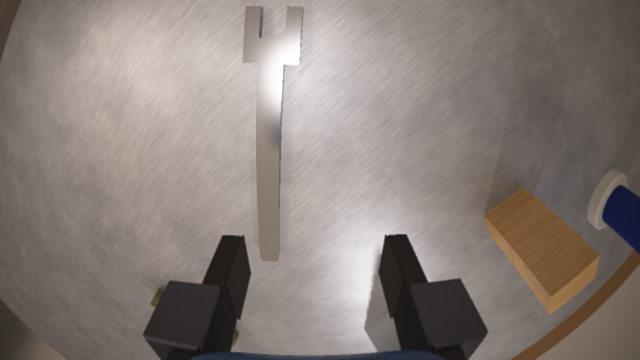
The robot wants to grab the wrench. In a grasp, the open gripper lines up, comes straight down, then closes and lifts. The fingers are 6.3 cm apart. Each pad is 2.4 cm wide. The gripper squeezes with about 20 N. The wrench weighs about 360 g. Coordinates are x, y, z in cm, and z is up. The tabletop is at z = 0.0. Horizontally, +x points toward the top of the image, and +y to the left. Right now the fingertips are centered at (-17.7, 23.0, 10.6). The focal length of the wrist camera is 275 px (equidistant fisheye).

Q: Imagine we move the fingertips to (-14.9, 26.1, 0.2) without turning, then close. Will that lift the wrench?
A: Yes

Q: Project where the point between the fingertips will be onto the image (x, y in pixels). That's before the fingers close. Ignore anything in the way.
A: (272, 135)

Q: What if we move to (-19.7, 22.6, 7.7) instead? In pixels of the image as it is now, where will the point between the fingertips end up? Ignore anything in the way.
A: (322, 249)

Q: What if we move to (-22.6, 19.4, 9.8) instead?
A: (375, 306)
